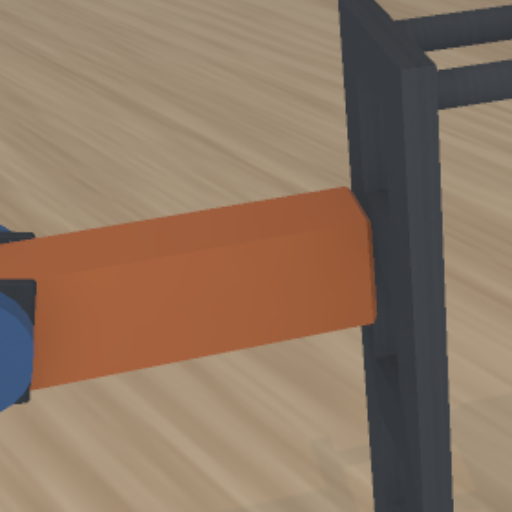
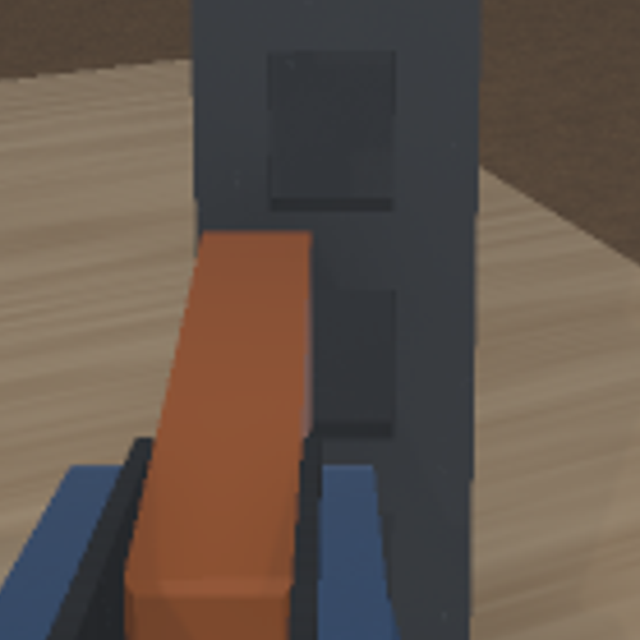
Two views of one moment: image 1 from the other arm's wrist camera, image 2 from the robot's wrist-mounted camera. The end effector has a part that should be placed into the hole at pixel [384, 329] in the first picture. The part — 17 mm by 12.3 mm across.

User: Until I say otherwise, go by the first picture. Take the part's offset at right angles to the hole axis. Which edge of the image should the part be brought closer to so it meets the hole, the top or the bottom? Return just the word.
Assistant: bottom
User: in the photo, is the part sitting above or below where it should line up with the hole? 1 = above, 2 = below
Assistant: 1
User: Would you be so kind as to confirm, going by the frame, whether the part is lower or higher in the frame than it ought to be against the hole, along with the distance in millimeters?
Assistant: Higher, 11.6 mm
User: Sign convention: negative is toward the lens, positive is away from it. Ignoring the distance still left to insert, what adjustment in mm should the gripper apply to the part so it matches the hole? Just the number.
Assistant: -3.0
